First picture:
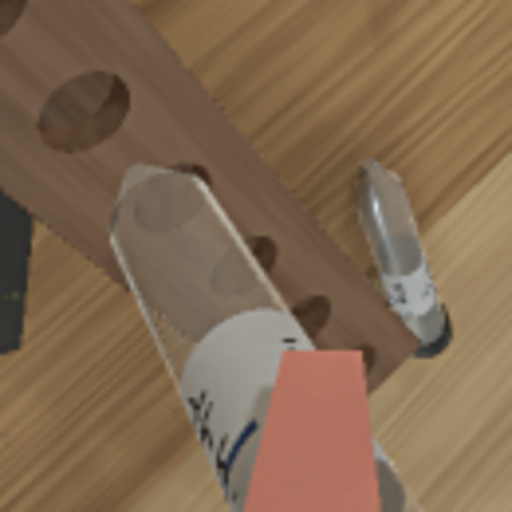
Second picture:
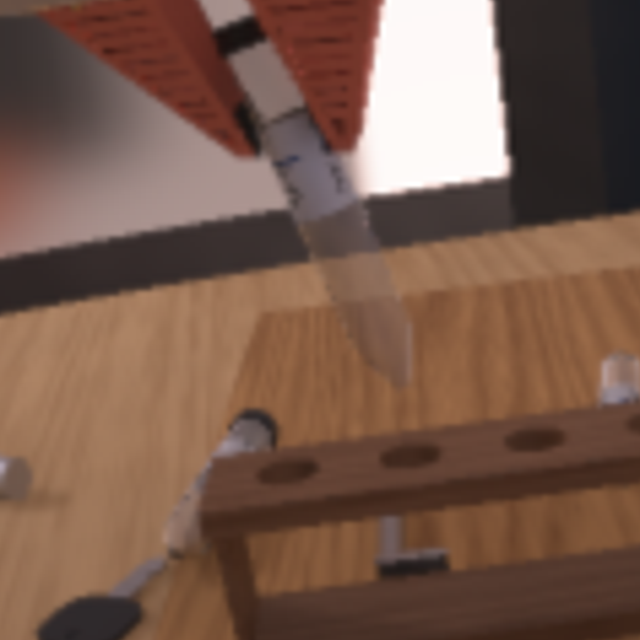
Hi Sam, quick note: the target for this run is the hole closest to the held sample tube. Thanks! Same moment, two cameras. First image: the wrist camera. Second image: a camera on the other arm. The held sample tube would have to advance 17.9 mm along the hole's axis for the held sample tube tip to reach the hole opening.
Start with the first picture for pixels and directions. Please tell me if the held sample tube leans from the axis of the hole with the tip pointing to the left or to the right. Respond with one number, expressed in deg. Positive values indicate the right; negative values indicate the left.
3

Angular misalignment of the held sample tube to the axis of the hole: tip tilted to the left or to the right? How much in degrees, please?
3 degrees right

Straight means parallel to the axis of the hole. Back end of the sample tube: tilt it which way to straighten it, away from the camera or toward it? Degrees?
Away from the camera, 15°

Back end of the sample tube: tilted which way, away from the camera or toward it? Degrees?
Toward the camera, 15°

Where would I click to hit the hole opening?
x=85, y=112

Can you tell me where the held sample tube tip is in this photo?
x=137, y=175

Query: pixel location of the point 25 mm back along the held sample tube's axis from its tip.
x=187, y=264

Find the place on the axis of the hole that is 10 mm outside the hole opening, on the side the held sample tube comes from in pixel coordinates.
x=109, y=148

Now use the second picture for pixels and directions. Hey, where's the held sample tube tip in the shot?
x=403, y=385

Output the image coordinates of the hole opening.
x=411, y=455

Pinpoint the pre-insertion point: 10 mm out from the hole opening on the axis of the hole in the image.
x=405, y=417

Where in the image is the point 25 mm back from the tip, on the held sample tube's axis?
x=362, y=292

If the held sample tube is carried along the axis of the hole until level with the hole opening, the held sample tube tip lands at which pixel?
x=413, y=453

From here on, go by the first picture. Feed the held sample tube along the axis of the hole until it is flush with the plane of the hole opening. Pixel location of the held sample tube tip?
x=92, y=109
